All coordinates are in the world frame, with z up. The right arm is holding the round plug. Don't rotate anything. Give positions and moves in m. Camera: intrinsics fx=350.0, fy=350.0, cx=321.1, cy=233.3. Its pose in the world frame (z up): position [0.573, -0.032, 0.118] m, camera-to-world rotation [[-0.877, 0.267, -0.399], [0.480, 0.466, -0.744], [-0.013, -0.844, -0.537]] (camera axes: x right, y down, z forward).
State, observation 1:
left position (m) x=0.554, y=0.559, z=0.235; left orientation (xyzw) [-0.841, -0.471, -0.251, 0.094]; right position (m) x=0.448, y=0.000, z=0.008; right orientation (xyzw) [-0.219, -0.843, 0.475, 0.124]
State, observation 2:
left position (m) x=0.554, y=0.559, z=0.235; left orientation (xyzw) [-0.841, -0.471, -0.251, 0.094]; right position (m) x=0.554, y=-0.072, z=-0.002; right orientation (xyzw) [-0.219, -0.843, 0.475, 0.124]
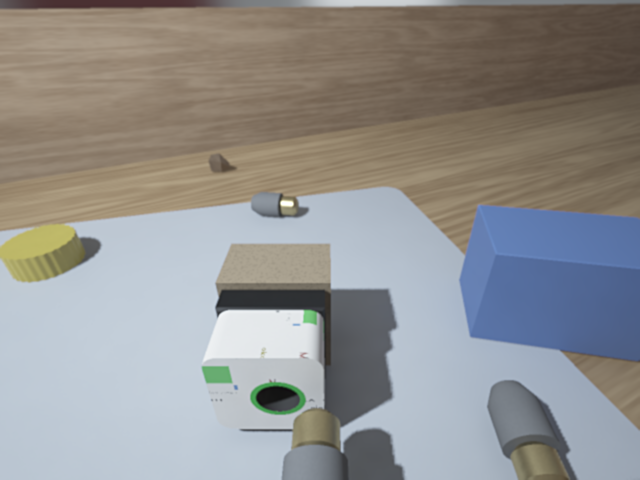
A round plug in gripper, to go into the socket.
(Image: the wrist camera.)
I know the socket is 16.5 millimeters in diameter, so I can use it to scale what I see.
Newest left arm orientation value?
[-0.841, -0.471, -0.251, 0.094]

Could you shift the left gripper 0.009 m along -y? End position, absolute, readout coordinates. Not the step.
x=0.554, y=0.550, z=0.235
